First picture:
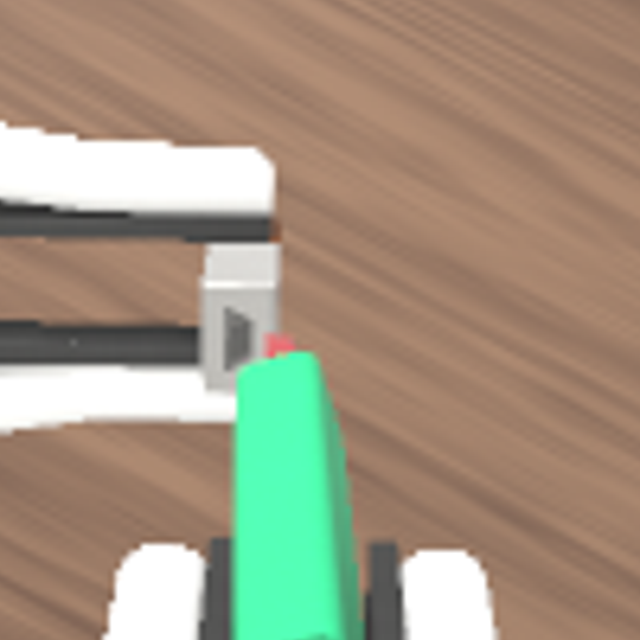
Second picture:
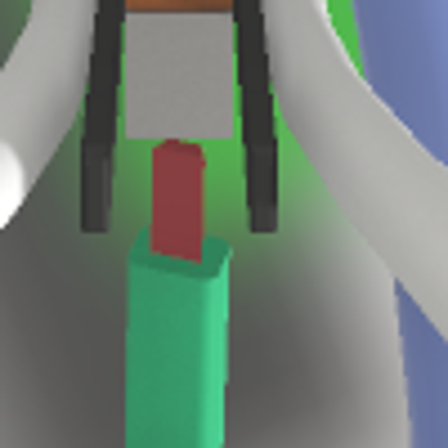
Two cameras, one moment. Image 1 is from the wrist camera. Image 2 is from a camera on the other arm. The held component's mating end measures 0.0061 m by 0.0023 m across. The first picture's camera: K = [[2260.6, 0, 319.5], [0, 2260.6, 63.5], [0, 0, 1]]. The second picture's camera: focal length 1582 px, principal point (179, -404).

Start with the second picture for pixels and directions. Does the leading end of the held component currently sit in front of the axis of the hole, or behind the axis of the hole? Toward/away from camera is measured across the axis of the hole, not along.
behind

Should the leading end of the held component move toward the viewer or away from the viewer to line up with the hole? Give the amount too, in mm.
5 mm toward

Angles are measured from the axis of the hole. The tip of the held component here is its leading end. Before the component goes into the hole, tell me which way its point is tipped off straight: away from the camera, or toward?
Toward

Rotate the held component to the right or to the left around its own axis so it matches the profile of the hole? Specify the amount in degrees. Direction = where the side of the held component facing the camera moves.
17° right
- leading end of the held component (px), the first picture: (286, 358)
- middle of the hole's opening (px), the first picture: (238, 340)
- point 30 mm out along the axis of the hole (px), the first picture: (225, 455)
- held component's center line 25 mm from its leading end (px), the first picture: (292, 463)
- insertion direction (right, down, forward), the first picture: [0.00, -0.20, 0.98]
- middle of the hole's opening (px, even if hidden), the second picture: (179, 121)
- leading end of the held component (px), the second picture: (181, 146)
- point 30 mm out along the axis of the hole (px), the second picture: (179, 362)
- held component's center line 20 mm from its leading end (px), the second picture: (177, 298)
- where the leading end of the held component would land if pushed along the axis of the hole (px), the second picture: (181, 98)
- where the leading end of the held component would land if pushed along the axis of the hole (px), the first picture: (287, 338)

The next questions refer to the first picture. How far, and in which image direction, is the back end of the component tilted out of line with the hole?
2° to the right

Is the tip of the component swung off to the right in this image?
No.

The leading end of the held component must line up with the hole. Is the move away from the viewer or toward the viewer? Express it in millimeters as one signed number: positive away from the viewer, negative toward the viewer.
1

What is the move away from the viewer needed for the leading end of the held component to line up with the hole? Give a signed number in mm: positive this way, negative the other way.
1

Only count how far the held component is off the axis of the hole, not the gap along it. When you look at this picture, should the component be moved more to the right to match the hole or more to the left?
left

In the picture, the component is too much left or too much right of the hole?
Too much right
